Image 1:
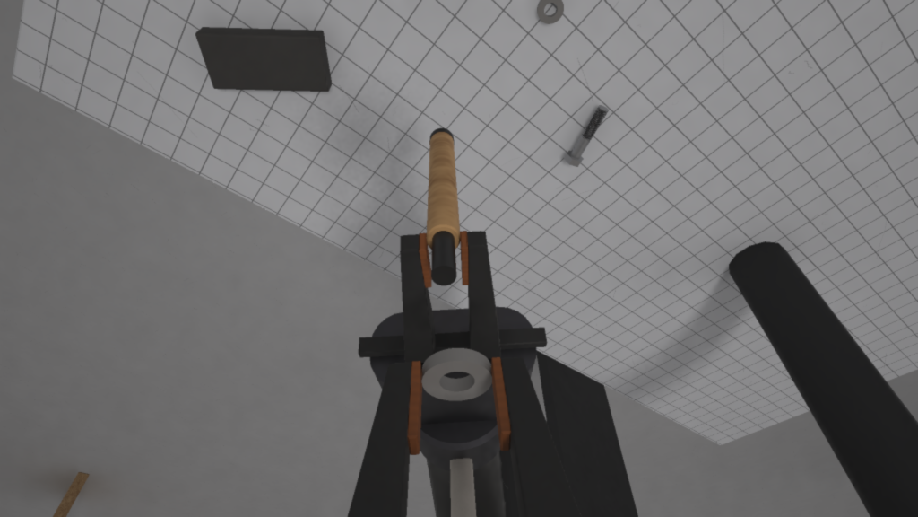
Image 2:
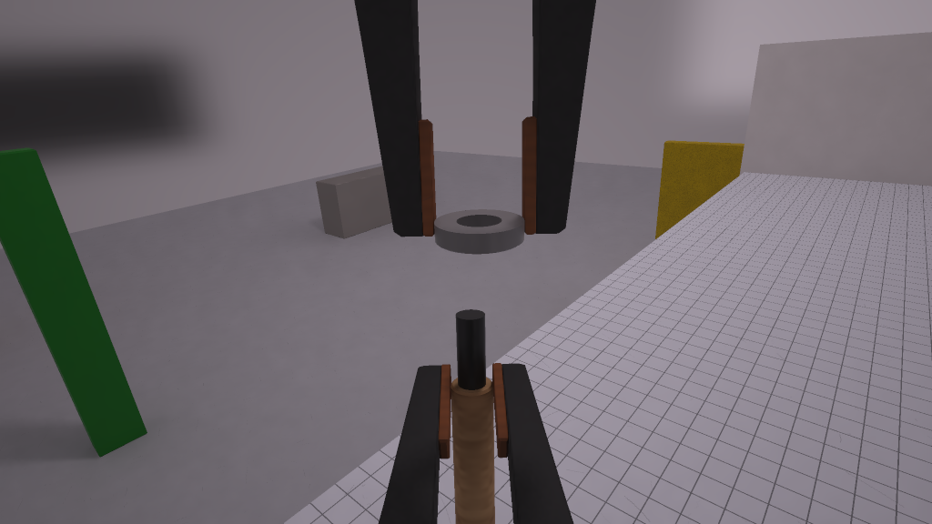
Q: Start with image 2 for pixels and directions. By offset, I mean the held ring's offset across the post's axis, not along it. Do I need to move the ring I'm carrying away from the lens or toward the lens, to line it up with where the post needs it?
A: I need to move it away from the lens.
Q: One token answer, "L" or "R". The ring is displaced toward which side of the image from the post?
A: R
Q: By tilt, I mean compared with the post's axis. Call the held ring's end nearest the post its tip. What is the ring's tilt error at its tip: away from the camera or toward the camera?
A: The tip is off by 7° away from the camera.
